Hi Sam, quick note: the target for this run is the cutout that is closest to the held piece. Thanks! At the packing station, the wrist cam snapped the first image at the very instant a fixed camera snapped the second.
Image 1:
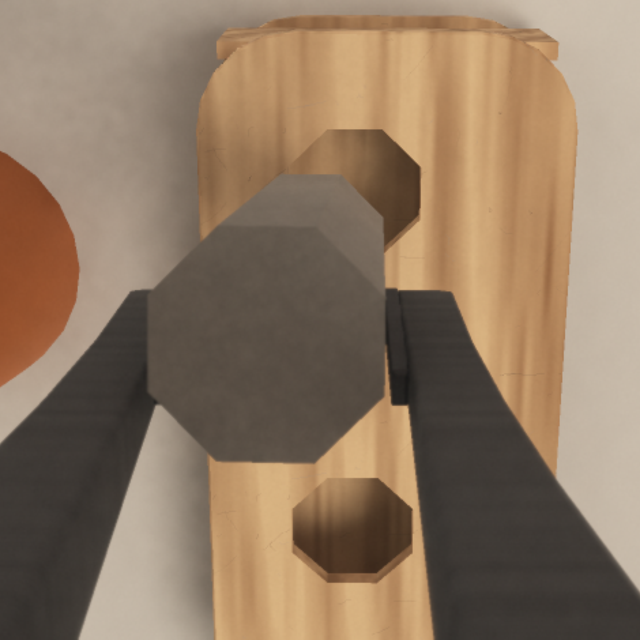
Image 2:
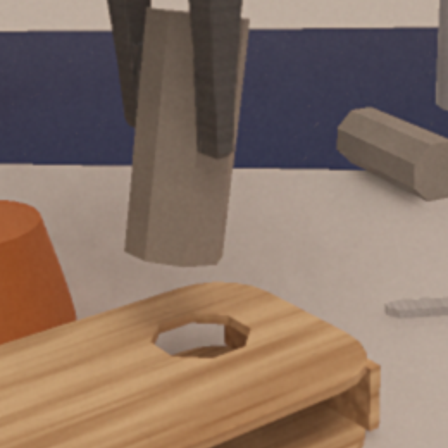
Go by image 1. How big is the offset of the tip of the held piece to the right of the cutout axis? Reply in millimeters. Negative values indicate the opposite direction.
-7
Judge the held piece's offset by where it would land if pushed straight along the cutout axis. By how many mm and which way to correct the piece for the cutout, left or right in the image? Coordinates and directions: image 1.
7 mm right
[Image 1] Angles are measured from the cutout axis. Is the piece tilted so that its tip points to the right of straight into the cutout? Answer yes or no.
yes
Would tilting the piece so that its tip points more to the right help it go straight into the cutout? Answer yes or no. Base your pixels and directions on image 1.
no
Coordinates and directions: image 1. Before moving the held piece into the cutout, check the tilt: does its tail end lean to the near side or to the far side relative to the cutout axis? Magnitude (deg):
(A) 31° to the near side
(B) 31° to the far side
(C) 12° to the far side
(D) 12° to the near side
D
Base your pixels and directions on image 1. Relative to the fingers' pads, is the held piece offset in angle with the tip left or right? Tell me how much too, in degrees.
right, 2°
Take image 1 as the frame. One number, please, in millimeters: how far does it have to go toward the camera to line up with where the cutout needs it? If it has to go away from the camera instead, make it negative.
+2 mm
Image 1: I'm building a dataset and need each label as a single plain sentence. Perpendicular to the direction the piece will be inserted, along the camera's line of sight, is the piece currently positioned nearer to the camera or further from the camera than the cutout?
It is positioned further from the camera.
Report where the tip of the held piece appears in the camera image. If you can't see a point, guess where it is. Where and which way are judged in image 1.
(310,246)
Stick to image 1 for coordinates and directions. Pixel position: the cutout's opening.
(354,193)
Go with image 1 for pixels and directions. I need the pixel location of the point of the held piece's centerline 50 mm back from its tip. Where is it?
(271,332)
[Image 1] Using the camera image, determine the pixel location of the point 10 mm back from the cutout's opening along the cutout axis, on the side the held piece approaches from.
(355,213)
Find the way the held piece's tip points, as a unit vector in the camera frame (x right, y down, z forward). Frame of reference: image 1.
[0.04, -0.02, 1.00]
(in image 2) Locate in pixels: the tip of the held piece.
(173,253)
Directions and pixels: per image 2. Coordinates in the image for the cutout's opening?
(201,335)
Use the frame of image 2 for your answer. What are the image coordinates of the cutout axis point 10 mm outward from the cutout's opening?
(199,296)
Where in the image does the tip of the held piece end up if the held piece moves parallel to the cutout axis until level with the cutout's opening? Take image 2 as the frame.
(178,327)
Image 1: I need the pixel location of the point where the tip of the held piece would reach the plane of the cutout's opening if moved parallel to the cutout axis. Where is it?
(314,204)
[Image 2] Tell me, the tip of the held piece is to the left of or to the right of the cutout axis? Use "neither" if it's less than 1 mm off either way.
left
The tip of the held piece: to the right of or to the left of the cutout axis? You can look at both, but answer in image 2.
left
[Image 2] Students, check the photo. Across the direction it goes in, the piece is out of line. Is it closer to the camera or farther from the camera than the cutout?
Farther
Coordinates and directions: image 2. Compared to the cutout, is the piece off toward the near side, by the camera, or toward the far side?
Toward the far side, 5 mm.
